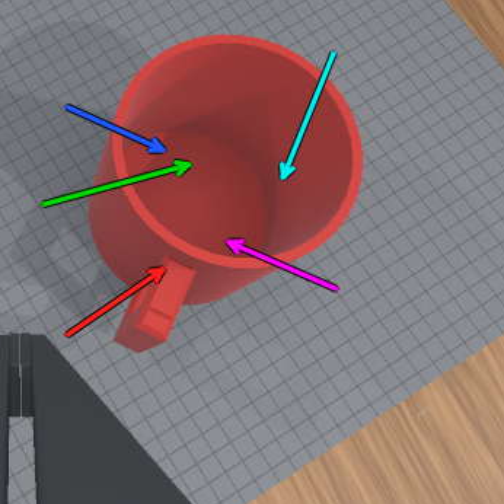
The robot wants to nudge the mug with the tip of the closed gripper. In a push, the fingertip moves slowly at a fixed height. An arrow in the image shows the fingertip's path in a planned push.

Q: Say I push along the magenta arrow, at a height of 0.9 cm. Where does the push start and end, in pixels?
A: From [335, 288] to [228, 242]

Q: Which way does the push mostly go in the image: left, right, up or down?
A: left

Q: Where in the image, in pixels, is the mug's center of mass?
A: [194, 201]

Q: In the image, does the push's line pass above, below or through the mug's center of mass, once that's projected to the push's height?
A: Through it

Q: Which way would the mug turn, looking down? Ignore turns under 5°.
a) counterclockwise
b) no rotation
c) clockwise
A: b
